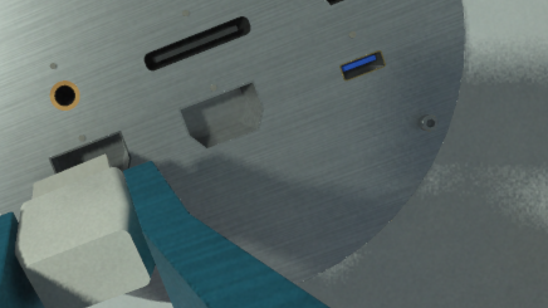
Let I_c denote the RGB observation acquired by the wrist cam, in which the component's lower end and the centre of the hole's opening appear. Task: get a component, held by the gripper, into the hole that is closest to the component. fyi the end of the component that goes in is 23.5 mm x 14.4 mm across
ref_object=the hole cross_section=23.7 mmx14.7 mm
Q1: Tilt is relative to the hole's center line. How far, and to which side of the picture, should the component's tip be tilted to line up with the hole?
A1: 3° to the right
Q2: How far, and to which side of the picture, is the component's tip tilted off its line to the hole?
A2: 3° to the left
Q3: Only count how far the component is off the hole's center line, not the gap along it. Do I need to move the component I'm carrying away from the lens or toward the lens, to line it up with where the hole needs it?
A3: I need to move it toward the lens.
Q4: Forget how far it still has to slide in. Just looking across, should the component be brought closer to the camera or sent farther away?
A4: closer
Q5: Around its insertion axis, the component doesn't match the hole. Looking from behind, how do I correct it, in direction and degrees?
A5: Clockwise by 2°
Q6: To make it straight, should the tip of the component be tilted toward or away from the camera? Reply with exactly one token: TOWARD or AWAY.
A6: AWAY
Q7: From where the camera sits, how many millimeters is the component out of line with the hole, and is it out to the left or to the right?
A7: 5 mm, to the left
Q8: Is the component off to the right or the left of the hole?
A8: It's off to the left.
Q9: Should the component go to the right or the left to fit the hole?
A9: It should go to the right.
